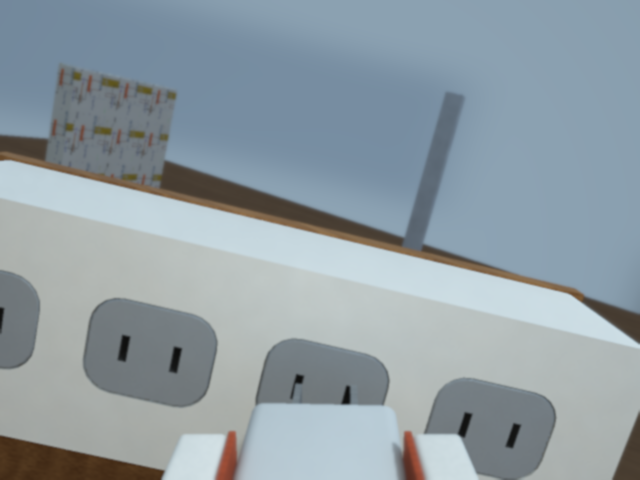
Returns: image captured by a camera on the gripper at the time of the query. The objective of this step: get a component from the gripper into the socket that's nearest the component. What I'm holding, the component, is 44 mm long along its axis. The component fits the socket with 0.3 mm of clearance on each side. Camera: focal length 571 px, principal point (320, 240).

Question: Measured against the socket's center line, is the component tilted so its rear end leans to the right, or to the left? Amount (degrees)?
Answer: 2° left
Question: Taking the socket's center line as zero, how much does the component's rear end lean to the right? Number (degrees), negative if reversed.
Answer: -2
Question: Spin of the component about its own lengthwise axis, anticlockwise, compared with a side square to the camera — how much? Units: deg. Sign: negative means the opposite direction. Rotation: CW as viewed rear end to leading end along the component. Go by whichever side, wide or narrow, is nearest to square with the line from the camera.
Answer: 3
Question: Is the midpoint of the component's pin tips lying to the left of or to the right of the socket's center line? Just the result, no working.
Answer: Right
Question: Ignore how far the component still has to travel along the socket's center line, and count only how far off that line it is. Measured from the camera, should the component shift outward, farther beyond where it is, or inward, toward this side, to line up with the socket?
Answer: Outward
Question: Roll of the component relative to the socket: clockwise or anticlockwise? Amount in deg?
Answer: 14° anticlockwise
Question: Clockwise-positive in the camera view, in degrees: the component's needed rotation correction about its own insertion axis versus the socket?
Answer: 14°
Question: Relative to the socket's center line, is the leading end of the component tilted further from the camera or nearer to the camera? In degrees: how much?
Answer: 2° nearer
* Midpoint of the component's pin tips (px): (326, 395)
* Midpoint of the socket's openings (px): (322, 392)
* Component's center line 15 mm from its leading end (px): (324, 432)
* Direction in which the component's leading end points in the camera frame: [0.04, -0.25, 0.97]
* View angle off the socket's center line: 27°
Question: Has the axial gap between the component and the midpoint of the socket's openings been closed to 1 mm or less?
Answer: No
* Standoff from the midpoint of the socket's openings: 7.9 mm
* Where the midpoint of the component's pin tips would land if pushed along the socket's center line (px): (325, 380)
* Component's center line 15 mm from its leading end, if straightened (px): (327, 430)
